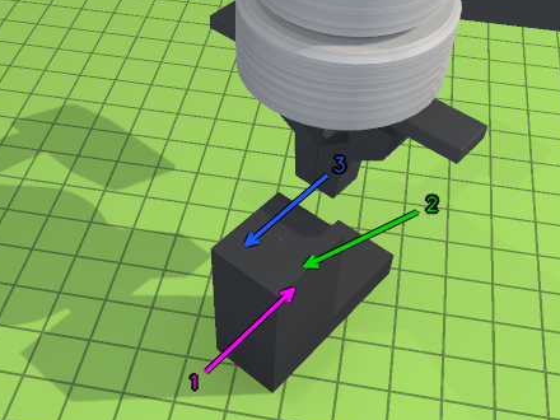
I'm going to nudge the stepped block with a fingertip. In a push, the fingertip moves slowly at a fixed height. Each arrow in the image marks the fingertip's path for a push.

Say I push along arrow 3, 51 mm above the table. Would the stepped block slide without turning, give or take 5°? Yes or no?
No
